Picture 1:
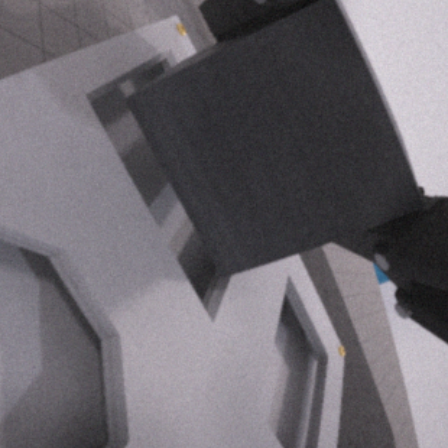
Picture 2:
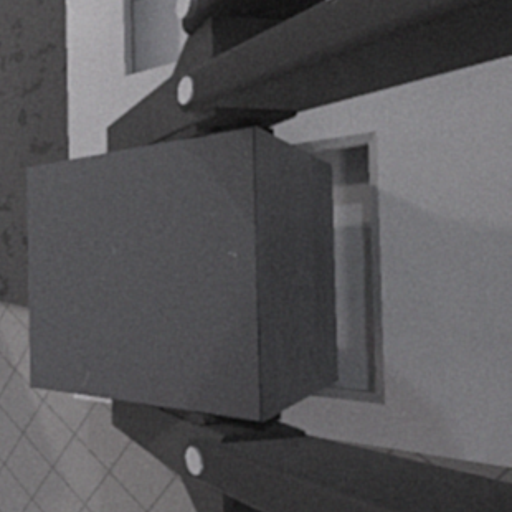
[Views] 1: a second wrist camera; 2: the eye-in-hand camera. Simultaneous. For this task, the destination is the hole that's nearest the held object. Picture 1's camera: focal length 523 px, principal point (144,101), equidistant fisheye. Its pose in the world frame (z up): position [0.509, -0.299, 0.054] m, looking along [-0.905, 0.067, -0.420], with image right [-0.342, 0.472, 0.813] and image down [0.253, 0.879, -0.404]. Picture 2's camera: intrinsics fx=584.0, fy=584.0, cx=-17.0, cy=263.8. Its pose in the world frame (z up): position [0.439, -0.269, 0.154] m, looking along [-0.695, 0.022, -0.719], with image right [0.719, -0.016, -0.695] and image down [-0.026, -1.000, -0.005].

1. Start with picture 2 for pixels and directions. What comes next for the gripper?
It's lined up and straight, so push it straight in.
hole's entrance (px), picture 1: (189,166)
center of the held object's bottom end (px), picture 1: (201,155)
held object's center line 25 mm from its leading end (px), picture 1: (283,120)
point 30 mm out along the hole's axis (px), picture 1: (288,124)
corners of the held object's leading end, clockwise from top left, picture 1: (123,98), (184,58), (254,194), (221,278)
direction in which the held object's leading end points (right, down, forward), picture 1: [-0.81, 0.40, 0.43]
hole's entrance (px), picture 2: (240,269)
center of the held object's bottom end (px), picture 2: (226,273)
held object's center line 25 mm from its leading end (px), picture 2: (184,274)
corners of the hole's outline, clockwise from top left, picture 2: (138,174), (366,141), (374,394), (143,369)
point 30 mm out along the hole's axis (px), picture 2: (190,270)
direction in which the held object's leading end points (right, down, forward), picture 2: [0.69, 0.01, 0.72]
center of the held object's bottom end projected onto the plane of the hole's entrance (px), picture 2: (232,273)
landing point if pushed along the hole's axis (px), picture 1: (190,160)
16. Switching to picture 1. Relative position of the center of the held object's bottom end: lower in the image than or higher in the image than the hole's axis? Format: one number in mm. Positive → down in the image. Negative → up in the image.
-1.5
